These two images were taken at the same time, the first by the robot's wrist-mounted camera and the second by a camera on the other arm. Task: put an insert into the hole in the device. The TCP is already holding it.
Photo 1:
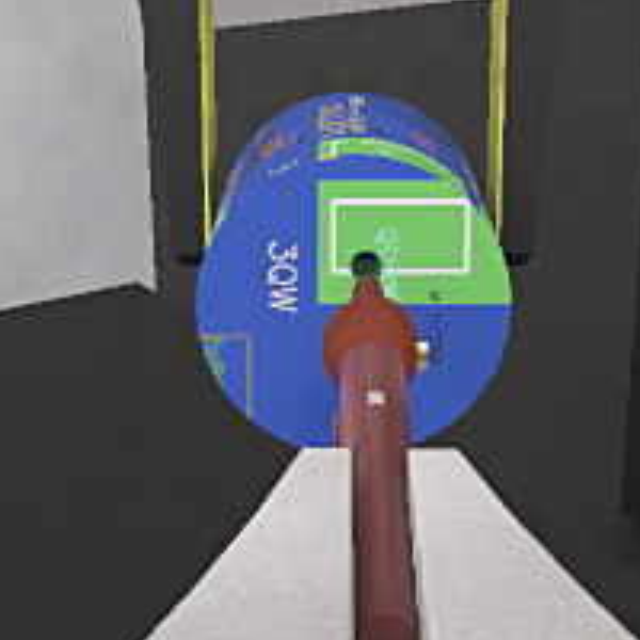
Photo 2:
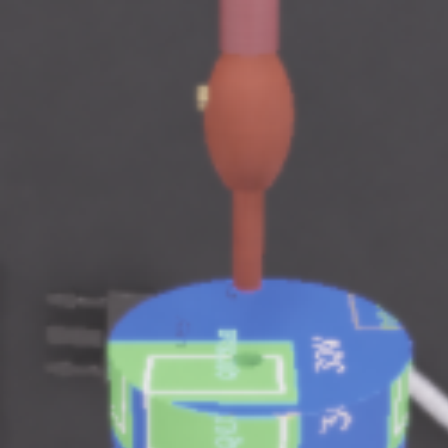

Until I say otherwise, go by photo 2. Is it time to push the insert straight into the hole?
Yes. It's lined up and straight, so push it straight in.

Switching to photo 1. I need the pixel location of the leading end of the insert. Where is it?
[367, 290]

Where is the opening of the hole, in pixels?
[366, 266]

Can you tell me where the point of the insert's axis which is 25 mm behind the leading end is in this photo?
[371, 356]

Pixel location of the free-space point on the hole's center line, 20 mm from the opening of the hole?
[369, 313]

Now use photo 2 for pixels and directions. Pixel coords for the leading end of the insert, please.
[247, 286]

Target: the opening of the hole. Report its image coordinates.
[247, 359]

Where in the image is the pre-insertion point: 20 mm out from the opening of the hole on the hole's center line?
[248, 215]

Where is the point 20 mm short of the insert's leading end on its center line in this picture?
[248, 134]

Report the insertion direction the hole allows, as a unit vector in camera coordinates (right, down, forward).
[0.01, 0.92, 0.38]

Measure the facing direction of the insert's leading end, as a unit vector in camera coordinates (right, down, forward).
[0.01, 0.92, 0.38]

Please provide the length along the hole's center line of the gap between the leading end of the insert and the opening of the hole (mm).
10

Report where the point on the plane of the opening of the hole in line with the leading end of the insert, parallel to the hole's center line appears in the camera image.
[247, 359]

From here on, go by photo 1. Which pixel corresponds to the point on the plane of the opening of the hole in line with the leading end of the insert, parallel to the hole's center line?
[366, 266]
